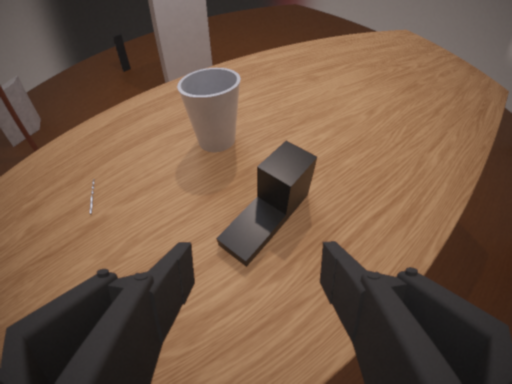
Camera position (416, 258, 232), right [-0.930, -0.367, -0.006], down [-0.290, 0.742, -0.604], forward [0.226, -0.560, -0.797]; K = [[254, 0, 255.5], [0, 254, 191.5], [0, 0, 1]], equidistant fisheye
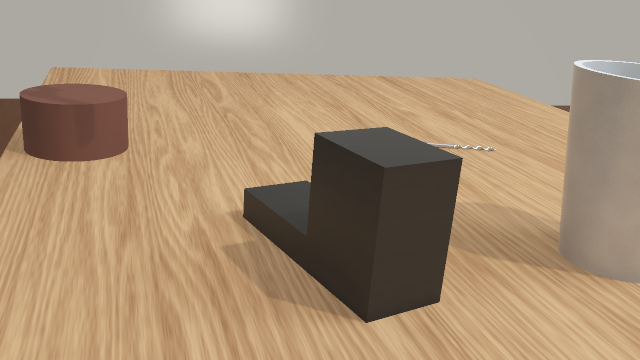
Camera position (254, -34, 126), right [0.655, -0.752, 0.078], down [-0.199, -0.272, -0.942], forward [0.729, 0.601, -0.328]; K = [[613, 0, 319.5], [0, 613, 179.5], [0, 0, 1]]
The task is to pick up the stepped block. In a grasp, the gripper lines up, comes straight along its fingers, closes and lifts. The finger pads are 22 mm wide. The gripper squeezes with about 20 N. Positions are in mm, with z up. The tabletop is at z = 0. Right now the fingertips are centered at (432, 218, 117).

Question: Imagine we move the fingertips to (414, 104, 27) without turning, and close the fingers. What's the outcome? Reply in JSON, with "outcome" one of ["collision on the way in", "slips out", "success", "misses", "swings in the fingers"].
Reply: {"outcome": "collision on the way in"}
